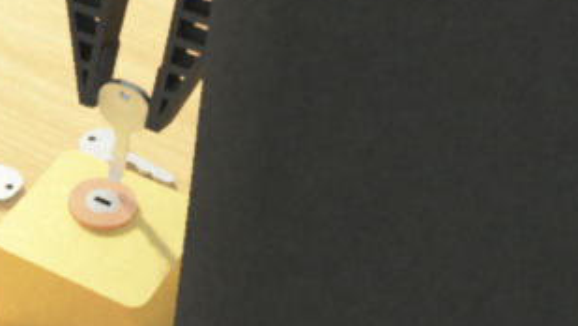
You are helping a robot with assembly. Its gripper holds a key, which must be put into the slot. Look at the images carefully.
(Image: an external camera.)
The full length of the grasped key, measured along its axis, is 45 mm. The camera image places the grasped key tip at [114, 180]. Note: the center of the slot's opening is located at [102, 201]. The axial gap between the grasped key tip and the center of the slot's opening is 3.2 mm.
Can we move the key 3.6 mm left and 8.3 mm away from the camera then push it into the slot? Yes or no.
No. That move goes the wrong way. Swing the key's top 2° left, pivoting on its bottom. Turn it 2° clockwise, as seen from its top. Shift the key 3.6 mm left and 8.3 mm towards the camera. Then guide it straight in.
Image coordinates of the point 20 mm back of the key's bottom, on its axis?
[120, 139]
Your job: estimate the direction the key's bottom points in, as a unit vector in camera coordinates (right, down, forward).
[-0.08, 0.76, 0.64]
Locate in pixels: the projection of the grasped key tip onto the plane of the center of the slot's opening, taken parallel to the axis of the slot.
[113, 186]
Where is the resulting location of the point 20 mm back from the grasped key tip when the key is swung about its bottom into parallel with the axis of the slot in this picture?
[118, 139]
